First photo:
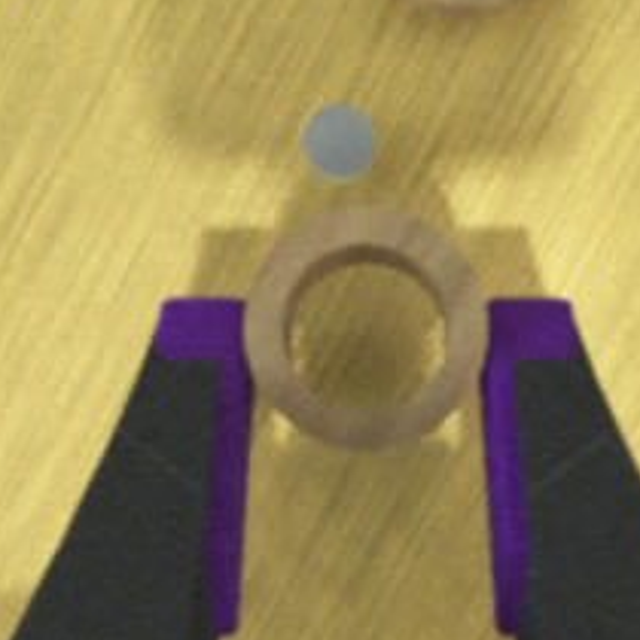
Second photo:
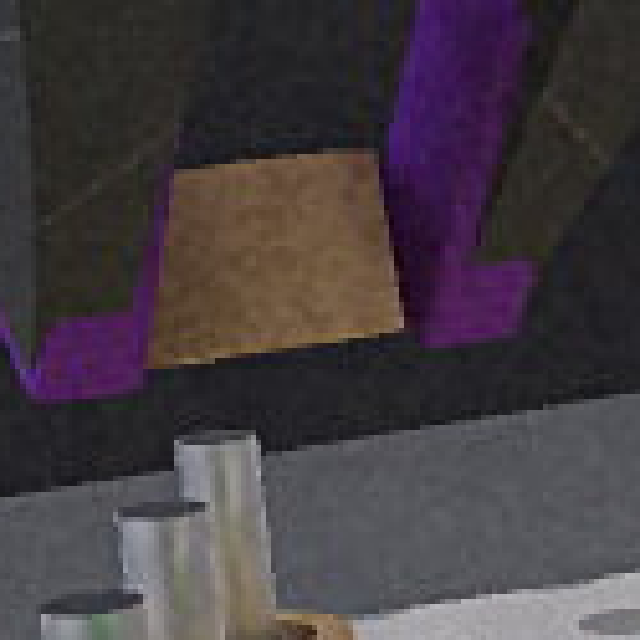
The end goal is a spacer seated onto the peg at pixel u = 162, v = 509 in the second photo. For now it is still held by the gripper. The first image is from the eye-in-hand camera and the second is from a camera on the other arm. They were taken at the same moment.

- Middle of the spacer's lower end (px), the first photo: (367, 340)
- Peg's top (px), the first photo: (339, 140)
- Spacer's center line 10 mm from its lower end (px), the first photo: (366, 330)
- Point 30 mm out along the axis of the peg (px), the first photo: (333, 122)
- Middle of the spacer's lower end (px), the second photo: (262, 351)
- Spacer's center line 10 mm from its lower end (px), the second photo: (237, 212)
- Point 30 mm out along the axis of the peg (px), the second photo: (111, 125)
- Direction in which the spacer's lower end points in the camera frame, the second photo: [0.15, 0.97, 0.21]
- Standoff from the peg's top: 0.015 m
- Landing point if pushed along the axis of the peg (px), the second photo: (285, 544)
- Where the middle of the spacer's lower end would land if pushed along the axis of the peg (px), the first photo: (367, 331)
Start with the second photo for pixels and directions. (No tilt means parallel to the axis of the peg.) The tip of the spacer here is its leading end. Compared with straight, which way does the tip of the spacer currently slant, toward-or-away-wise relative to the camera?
Toward the camera
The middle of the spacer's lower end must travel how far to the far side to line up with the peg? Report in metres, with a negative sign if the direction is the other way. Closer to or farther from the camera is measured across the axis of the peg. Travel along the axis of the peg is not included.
0.017
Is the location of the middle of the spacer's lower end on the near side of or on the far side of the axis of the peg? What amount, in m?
Near side, 0.017 m
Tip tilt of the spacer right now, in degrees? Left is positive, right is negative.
-4°
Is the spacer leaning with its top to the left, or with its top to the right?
Top to the left
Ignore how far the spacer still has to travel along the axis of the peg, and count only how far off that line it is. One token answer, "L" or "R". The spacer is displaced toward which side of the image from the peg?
R
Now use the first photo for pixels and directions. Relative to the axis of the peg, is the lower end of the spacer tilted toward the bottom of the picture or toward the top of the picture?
Down
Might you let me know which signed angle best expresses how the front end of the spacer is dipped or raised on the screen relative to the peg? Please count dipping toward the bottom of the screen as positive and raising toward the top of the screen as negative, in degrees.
+9°
